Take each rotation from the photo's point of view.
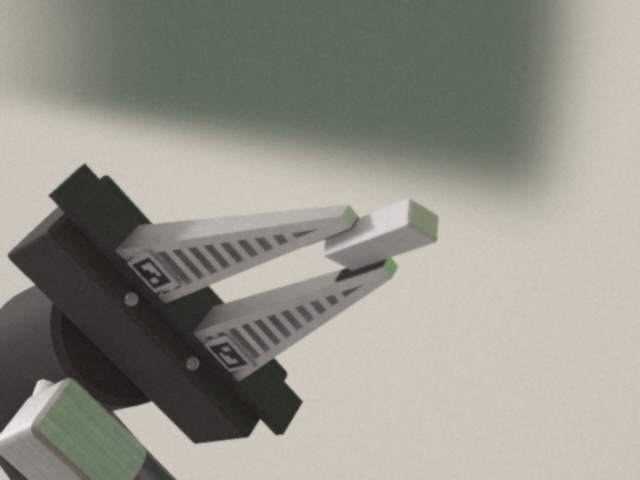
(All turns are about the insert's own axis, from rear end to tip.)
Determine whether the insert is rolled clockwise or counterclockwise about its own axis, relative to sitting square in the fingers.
counterclockwise

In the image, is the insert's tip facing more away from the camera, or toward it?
toward
